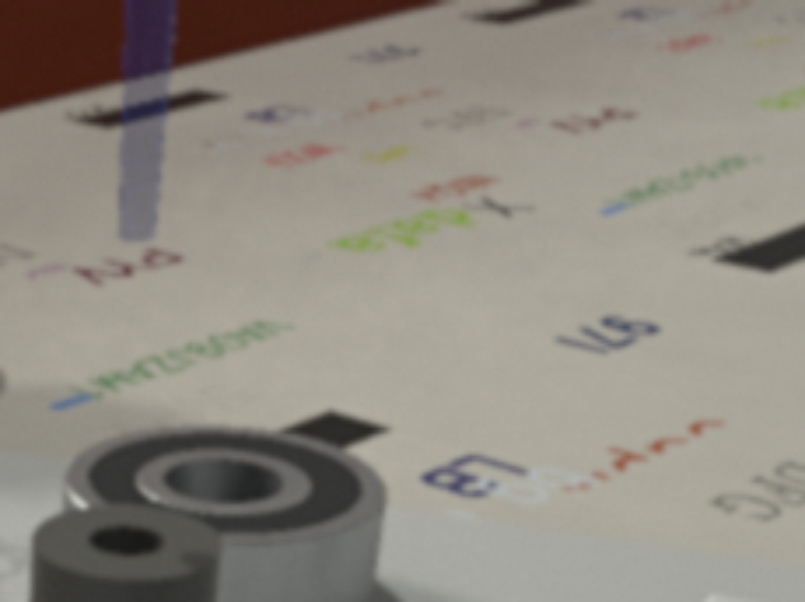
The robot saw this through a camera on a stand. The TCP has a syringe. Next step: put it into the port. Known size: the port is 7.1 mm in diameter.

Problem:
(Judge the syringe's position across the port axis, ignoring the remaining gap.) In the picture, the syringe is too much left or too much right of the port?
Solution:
Too much left
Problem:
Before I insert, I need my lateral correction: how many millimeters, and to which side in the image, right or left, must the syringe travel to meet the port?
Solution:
1.1 mm, right
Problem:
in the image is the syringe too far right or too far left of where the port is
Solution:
too far left
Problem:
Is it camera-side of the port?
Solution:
No.
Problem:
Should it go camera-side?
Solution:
Yes.
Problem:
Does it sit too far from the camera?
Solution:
Yes.
